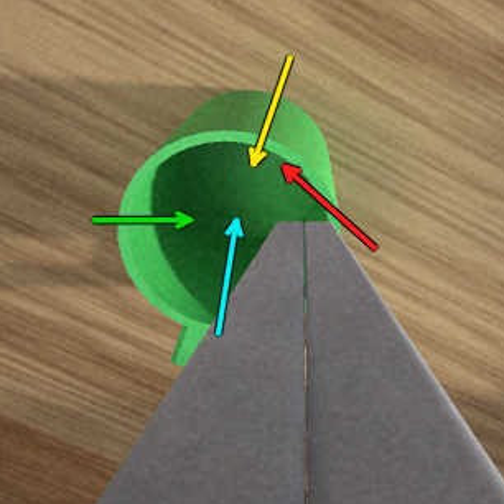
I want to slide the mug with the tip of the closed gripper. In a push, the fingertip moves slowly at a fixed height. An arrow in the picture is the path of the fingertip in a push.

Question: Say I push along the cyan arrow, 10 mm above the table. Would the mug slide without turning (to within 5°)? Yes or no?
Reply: Yes
